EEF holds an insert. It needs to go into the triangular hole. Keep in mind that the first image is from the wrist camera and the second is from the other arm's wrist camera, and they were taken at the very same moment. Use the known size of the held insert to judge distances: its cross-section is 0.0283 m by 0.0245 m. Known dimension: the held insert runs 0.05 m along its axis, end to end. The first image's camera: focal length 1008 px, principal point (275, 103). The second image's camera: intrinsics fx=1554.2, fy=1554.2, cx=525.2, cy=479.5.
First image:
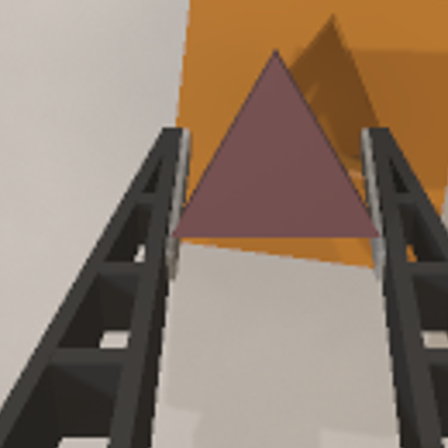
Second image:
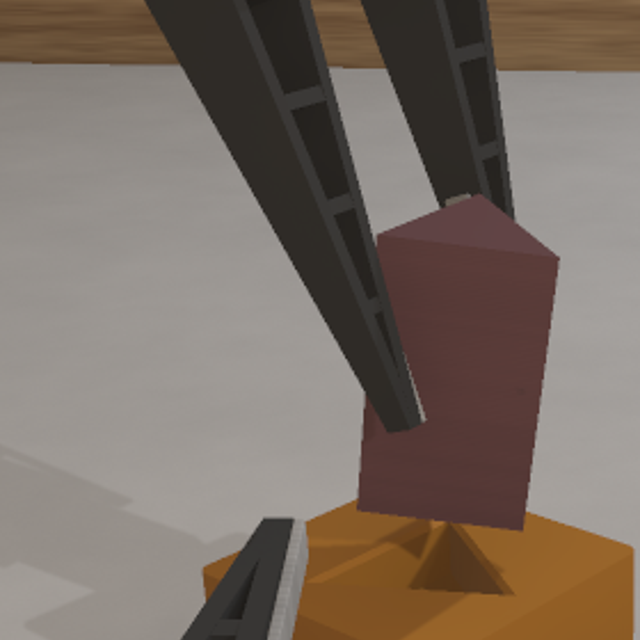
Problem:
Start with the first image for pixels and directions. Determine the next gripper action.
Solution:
Swing the insert's rear end 10 degrees further from the camera, pivoting on its tip. Twist it 8 degrees clockwise, as seen from its rear end. Move the insert 8 mm to the right and 1 mm nearer to the camera. Then slide it straight in.

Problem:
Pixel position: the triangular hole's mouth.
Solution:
(318, 120)

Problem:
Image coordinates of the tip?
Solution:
(275, 137)

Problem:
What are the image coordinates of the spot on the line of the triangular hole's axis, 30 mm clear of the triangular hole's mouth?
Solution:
(321, 169)

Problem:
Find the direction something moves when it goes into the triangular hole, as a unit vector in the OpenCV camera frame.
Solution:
[0.03, -0.25, 0.97]

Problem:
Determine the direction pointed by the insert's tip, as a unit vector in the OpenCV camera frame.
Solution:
[0.00, -0.08, 1.00]

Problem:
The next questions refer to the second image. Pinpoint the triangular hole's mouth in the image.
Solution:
(424, 561)

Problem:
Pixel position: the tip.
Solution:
(444, 497)

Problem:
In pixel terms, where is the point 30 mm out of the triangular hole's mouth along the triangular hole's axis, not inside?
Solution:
(415, 396)

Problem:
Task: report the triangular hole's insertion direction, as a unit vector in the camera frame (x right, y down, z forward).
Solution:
[0.02, 0.92, 0.39]

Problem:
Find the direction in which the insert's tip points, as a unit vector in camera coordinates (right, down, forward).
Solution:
[-0.11, 0.86, 0.49]

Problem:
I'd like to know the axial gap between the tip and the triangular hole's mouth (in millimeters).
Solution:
9 mm

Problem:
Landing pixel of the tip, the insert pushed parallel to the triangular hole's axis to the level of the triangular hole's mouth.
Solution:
(446, 543)

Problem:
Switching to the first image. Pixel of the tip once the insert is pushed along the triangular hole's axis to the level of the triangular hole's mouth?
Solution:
(276, 124)
